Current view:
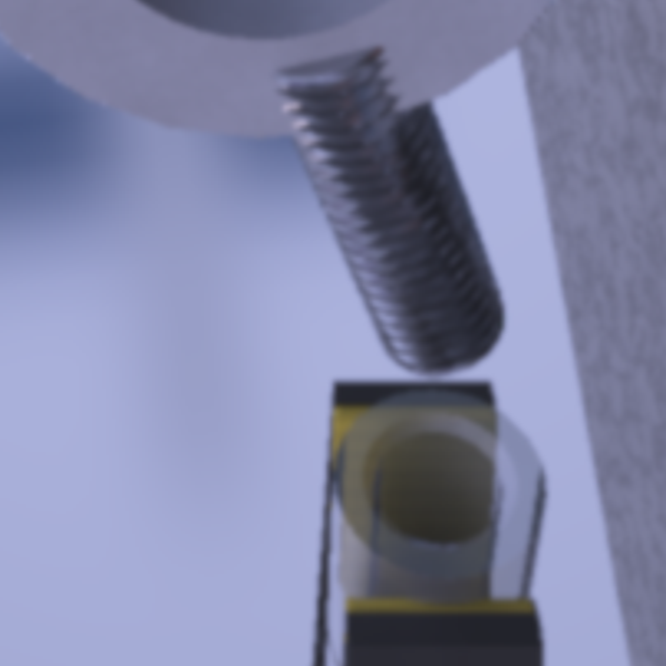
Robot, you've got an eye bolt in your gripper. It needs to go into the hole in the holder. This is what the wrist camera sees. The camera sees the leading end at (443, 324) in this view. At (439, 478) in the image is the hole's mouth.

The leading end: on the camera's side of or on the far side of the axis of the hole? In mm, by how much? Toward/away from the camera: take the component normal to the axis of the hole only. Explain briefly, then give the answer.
Leading end at (443, 324), hole at (439, 478)
Gap along the axis ≈ 24.7 mm
Pushed straight in, it lands at (425, 513)
Its miss has a component of 36.7 px towards the camera
Scale that way ≈ 10.3 px/mm
Offset = 36.7 / 10.3 = 3.6 mm
Answer: 3.6 mm to the camera's side

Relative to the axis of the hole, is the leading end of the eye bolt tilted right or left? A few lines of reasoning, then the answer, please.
Leading end at (443, 324)
30 mm back along its center line: (331, 43)
If it were straight, that would be at (472, 24)
The difference has a component of 137.7 px left
At about 15.43 px/mm, that's 137.7 / 15.43 = 8.9 mm
Its rear end leans asin(8.9 / 30) = 17° that way, so its leading end points right
Answer: right

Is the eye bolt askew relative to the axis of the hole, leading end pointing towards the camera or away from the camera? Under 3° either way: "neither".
away

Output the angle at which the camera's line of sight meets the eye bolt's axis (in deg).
39
